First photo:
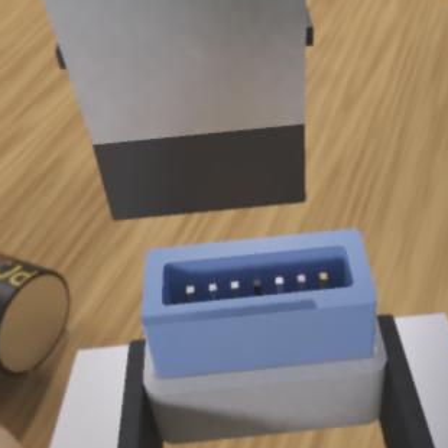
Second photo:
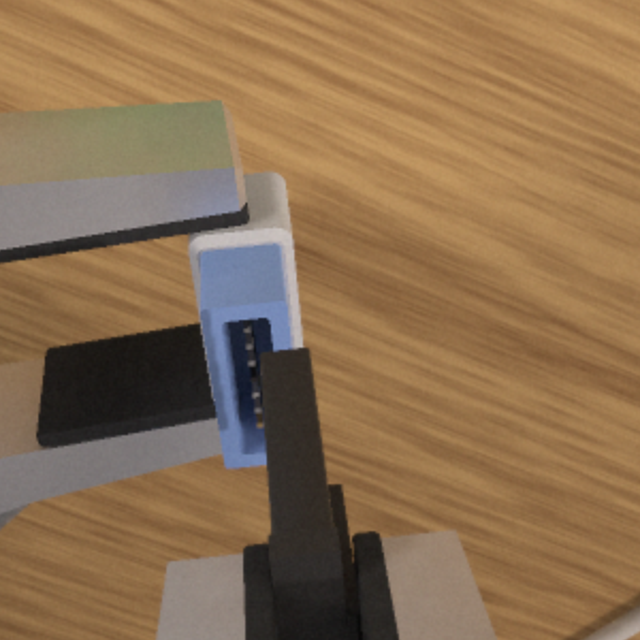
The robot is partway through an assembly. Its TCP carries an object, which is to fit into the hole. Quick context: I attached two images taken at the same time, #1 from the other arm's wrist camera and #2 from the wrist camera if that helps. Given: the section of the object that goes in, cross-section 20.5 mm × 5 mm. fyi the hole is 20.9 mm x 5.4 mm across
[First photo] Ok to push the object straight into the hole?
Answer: No. Move the object 4.0 mm to the right and 4.2 mm nearer to the camera. Then guide it straight in.
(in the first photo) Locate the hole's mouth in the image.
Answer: (256, 274)
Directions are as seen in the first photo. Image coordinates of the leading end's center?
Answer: (209, 195)
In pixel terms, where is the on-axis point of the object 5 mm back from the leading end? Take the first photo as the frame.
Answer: (204, 162)
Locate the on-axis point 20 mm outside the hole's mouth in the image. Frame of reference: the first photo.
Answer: (243, 141)
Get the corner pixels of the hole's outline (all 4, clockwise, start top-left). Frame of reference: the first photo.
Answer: (163, 263), (344, 244), (355, 286), (161, 306)
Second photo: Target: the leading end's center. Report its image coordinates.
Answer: (292, 421)
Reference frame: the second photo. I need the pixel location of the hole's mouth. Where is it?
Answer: (254, 389)
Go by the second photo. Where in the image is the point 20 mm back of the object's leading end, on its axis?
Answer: (311, 612)
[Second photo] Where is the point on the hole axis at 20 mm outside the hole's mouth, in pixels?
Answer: (263, 551)
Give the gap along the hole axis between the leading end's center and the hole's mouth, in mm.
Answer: 8.9 mm
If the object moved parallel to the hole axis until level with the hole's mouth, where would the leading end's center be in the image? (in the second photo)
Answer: (286, 358)
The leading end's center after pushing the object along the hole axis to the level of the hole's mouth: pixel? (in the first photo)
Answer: (216, 248)
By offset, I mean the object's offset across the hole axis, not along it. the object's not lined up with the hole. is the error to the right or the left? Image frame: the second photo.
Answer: to the right
